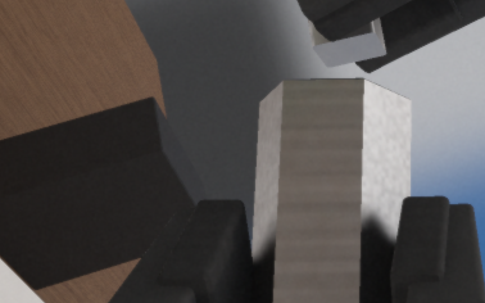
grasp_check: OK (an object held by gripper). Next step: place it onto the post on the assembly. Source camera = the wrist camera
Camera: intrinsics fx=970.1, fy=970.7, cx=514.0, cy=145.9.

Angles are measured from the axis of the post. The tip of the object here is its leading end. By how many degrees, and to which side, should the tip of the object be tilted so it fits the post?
11° to the left
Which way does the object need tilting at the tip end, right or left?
Left
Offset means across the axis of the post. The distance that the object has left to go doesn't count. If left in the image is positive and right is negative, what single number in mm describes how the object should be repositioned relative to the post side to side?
-3 mm
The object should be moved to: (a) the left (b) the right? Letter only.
b
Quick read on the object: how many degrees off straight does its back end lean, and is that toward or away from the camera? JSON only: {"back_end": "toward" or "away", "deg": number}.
{"back_end": "away", "deg": 2}
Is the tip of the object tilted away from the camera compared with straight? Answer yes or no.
no
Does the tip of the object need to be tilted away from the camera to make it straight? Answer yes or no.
yes
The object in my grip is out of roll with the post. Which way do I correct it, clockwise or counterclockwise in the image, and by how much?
Counterclockwise, by 4°.
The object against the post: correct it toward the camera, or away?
away
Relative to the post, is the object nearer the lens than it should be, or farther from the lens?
Nearer
